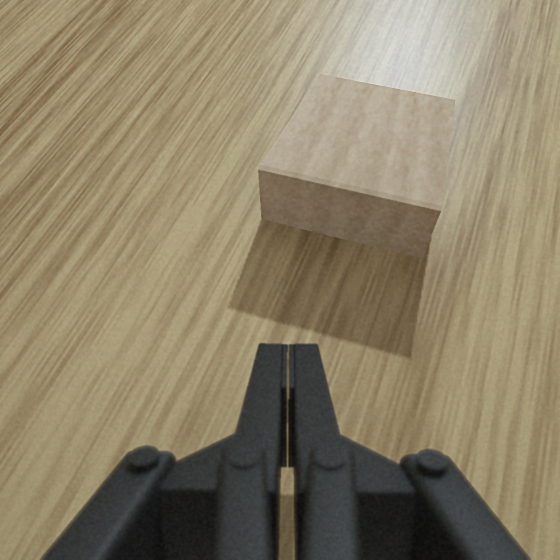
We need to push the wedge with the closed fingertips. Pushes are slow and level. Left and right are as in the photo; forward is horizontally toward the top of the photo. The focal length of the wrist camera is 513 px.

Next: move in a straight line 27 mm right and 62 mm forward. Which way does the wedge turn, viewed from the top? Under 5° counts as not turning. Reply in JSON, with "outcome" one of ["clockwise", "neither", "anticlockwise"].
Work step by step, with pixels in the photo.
The push goes from [287, 380] to [375, 183].
In the photo, it goes mostly up.
The center of mass is at [361, 160]. Projected to the push's height, it's at [365, 137].
The push's line passes right of the center of mass.
Pushing up, right of the center of mass, turns it counterclockwise.
Answer: {"outcome": "anticlockwise"}

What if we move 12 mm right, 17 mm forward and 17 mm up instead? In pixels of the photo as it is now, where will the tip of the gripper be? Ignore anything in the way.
[340, 285]
